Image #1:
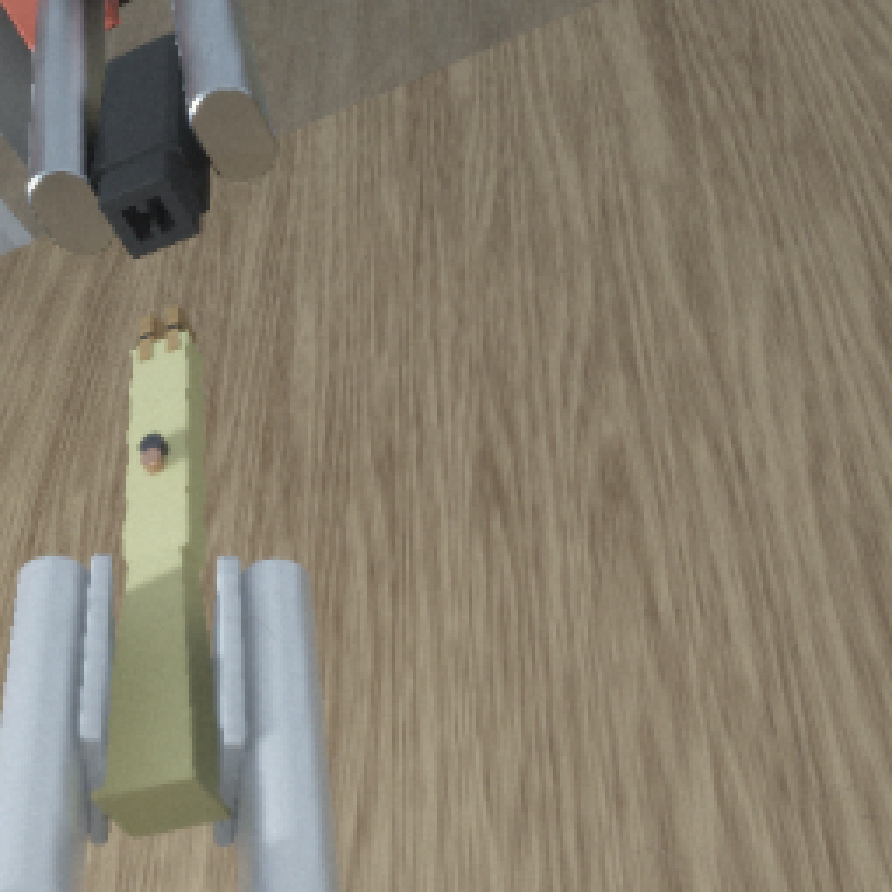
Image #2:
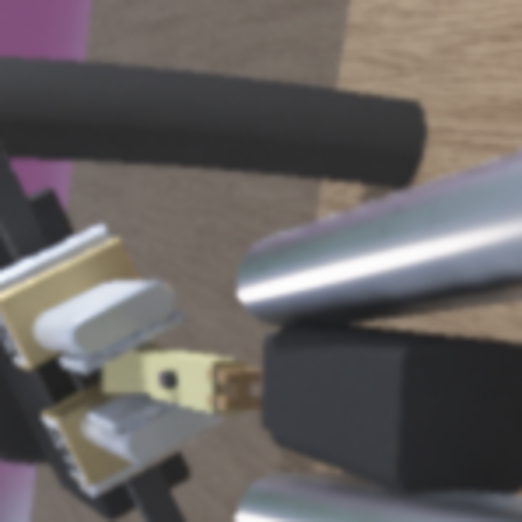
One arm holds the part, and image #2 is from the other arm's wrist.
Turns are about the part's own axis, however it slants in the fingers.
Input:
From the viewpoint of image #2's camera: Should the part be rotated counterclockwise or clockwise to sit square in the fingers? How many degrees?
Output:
Counterclockwise, 25.8°
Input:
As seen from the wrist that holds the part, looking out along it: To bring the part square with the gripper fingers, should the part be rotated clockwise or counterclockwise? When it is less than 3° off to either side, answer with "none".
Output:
Clockwise
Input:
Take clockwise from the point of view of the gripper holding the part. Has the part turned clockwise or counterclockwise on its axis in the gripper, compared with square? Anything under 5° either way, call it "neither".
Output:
Counterclockwise
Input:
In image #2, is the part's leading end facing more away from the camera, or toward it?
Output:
Toward
